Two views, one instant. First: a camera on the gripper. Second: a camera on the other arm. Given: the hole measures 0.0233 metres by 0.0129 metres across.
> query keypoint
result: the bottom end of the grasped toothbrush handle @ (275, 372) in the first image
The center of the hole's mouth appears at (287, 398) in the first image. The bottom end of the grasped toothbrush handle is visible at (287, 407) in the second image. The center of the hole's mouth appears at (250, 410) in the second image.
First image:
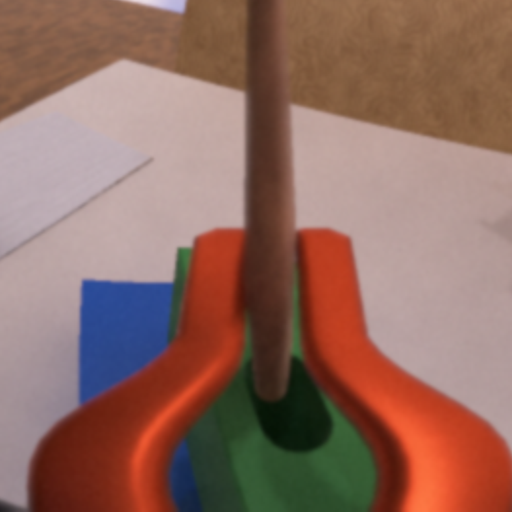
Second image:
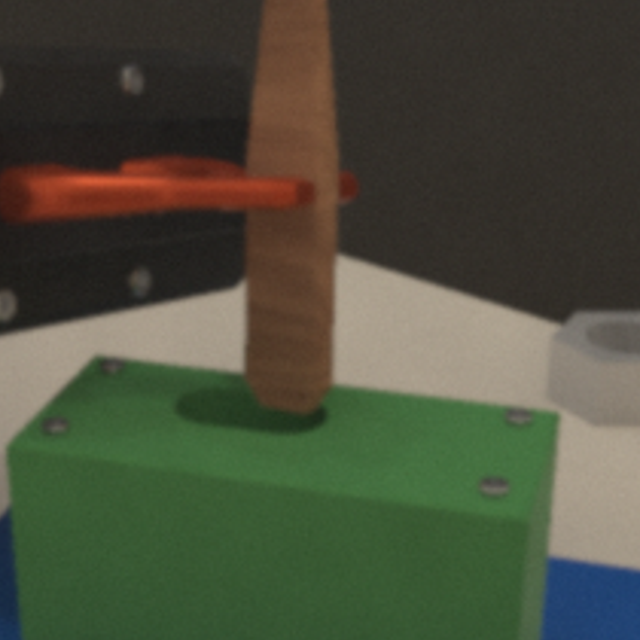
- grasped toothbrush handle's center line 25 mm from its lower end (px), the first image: (273, 297)
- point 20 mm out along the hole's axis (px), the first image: (316, 334)
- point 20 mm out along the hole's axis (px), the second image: (249, 284)
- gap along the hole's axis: 0.9 mm
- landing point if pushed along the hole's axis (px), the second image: (287, 413)
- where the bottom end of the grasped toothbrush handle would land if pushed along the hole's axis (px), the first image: (274, 375)

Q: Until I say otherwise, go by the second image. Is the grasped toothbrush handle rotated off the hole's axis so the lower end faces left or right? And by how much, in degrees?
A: 1 degree left

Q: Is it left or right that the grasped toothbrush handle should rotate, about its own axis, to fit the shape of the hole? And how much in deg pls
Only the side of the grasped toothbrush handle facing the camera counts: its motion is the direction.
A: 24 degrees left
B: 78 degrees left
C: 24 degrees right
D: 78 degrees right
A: C

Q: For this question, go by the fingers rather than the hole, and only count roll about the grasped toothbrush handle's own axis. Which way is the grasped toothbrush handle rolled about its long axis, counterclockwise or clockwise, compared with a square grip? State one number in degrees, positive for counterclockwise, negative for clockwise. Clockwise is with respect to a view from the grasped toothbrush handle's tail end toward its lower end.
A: -8

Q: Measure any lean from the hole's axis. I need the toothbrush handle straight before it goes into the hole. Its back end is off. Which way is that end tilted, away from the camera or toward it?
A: Away from the camera.

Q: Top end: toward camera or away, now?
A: away

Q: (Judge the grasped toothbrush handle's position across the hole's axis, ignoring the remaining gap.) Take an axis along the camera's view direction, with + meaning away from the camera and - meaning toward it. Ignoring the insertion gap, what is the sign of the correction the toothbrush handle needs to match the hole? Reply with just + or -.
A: +

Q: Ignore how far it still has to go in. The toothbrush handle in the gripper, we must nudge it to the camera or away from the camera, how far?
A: Away from the camera, 0.9 mm.

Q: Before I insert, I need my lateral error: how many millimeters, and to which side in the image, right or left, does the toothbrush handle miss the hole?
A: 5.5 mm, right

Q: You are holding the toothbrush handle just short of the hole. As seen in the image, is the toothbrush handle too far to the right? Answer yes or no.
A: Yes

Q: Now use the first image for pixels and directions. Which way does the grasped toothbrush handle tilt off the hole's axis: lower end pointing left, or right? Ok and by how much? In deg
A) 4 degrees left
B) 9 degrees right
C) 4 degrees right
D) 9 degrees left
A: B

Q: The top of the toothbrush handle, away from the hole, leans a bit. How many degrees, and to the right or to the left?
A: 9° to the left
